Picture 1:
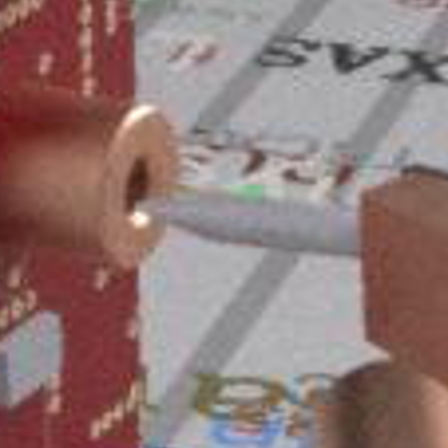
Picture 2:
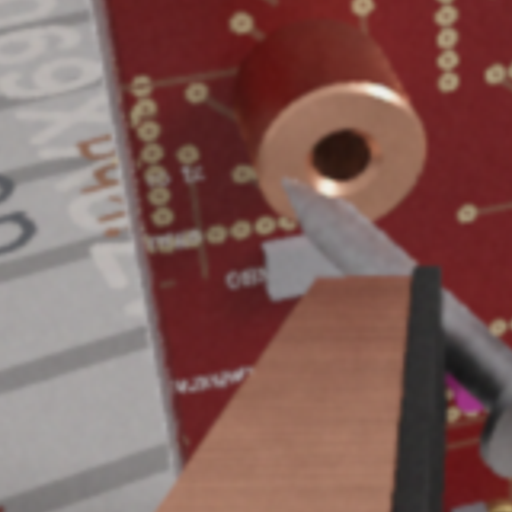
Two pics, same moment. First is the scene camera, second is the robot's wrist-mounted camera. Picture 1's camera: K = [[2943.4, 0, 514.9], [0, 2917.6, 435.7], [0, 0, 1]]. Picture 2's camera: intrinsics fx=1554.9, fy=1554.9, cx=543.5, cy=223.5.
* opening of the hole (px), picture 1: (143, 188)
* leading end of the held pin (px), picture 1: (135, 207)
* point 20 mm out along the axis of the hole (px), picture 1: (360, 230)
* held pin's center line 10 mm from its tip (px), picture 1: (256, 221)
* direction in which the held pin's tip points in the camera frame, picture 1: [-0.99, -0.12, -0.03]
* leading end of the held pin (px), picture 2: (284, 180)
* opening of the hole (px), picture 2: (344, 162)
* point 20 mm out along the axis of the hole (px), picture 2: (408, 306)
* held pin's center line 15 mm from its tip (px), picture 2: (393, 281)
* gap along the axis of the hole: 2 mm
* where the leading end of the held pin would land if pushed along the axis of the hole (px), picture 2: (279, 167)
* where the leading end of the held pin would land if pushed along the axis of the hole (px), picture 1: (112, 202)
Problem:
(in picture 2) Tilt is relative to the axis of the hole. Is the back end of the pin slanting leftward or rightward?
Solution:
It slants rightward.
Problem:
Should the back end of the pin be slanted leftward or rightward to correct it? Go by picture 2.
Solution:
It should be slanted leftward.
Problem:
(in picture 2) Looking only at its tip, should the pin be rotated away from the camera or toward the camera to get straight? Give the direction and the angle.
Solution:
Away from the camera, 10°
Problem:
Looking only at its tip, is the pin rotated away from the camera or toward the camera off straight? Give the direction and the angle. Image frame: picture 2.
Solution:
Toward the camera, 10°
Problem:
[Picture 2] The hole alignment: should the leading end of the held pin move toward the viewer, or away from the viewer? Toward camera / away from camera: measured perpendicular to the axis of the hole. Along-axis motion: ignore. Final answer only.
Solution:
away
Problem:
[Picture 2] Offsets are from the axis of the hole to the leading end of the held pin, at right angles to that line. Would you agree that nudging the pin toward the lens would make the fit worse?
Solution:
Yes
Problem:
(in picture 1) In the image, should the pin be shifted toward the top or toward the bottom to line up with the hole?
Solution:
Toward the top
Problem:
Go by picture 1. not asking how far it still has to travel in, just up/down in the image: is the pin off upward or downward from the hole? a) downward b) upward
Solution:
a
